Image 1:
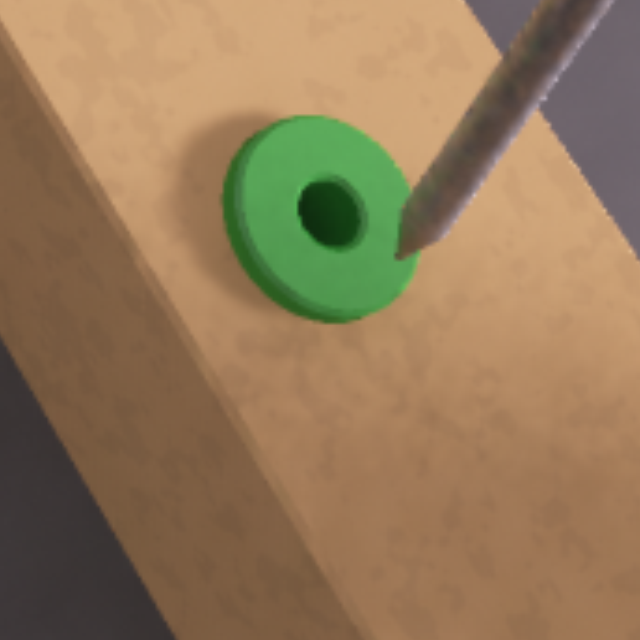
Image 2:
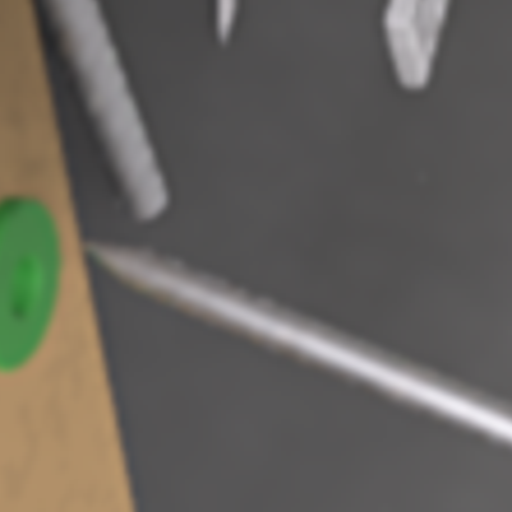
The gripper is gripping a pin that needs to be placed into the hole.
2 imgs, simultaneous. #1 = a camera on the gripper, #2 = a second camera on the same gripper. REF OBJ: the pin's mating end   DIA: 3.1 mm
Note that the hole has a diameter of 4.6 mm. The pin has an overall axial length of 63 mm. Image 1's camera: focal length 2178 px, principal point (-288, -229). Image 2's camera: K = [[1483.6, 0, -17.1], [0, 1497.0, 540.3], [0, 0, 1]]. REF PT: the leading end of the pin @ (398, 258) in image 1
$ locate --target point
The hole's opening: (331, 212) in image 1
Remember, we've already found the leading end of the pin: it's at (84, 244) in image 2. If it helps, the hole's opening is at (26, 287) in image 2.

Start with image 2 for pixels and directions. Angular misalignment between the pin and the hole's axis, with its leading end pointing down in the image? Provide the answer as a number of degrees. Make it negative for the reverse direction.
-13.7

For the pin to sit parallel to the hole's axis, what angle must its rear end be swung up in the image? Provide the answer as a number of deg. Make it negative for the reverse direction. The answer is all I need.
13.7

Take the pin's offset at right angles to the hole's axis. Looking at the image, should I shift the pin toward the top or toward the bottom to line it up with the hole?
Shift it toward the bottom of the image.

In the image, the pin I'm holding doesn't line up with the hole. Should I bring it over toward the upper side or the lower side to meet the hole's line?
lower

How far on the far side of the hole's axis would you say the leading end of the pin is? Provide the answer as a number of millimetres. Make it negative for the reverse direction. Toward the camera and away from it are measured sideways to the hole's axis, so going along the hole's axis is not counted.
-2.1

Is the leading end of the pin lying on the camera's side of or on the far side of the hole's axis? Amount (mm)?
2.1 mm to the camera's side

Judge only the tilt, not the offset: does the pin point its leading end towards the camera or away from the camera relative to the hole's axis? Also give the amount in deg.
11.4° towards

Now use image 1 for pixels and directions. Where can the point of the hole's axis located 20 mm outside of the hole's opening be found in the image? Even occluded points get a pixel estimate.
(503, 124)

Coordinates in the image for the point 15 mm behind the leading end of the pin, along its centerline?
(488, 127)

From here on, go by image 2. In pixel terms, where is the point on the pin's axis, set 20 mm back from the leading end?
(326, 349)

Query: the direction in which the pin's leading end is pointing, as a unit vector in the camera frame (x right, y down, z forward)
[-0.89, -0.42, 0.19]

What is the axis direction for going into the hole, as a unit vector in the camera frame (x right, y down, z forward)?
[-0.88, -0.22, 0.42]

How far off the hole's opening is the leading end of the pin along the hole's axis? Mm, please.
5.3 mm

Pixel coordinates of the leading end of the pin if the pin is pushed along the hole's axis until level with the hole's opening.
(22, 235)

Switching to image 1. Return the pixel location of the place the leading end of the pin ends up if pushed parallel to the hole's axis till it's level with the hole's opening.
(355, 277)

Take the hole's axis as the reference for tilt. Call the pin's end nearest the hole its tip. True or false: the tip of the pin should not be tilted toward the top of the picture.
False
